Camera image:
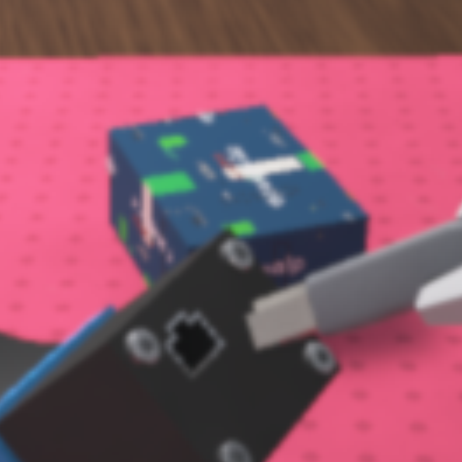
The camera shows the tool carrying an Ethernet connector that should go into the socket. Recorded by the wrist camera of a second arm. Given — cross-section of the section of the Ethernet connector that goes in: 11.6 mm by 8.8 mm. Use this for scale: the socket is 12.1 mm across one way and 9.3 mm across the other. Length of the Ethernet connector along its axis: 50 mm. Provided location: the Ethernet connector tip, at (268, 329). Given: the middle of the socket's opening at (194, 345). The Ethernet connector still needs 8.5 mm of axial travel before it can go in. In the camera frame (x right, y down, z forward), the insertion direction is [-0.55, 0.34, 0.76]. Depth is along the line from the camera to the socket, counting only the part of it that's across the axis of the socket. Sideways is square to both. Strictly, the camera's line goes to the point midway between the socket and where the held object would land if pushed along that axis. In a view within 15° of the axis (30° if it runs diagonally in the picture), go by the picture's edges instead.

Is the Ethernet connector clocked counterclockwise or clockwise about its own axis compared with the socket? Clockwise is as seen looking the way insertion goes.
clockwise
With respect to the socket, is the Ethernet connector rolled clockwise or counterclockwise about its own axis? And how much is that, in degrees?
clockwise, 22°
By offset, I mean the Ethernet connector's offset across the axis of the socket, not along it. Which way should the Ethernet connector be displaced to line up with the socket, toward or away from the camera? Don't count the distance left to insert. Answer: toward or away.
toward
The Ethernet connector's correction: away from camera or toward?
Toward the camera.
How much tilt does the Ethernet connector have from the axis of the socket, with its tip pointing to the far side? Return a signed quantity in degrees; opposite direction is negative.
-3
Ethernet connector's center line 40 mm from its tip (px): (449, 260)
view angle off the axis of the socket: 49°
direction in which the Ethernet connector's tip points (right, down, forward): [-0.68, 0.21, 0.71]
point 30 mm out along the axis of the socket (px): (301, 272)
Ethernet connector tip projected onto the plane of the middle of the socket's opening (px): (239, 347)
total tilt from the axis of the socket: 11°
